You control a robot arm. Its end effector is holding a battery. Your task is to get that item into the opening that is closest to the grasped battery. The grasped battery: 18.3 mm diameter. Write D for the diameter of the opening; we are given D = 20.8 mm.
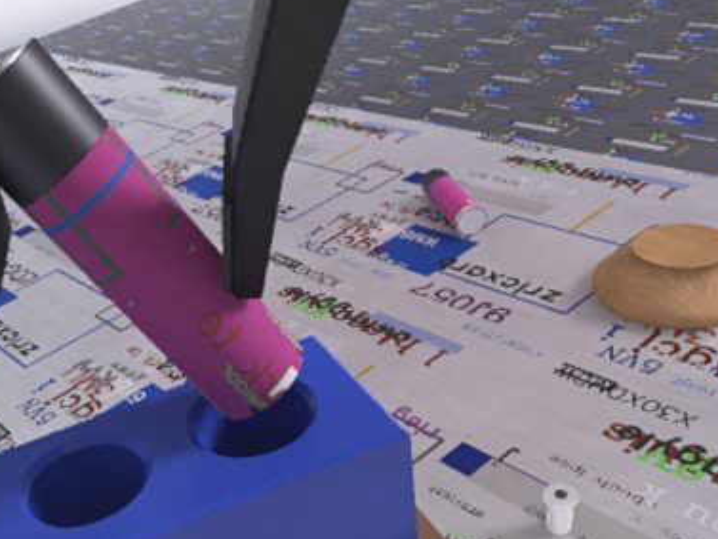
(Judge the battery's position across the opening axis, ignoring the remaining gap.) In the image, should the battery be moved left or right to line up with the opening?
Left
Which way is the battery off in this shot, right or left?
It's off to the right.
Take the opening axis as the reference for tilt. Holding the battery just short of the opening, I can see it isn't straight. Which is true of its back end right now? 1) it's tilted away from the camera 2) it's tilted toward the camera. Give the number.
1
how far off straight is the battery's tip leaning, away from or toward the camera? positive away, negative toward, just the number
-4°
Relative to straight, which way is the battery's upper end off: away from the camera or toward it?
Its upper end is off away from the camera.
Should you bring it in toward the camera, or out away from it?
In toward the camera
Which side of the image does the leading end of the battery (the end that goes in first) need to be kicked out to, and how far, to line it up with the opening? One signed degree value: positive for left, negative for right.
27°
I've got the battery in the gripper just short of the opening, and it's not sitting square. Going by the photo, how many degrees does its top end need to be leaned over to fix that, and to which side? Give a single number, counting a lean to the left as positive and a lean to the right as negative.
-27°
